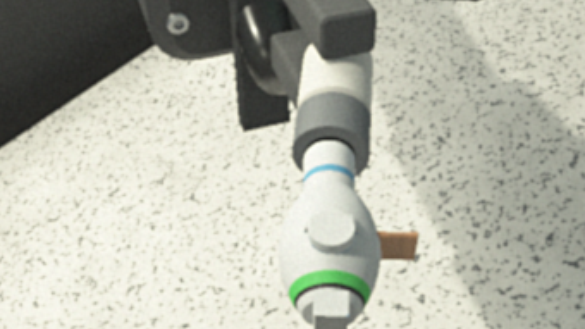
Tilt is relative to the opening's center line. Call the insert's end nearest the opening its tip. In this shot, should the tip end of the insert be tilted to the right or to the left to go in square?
It should be tilted to the right.
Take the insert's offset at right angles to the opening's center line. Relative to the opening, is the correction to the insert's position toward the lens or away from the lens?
Away from the lens
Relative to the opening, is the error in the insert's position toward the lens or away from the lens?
Toward the lens
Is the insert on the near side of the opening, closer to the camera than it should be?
Yes
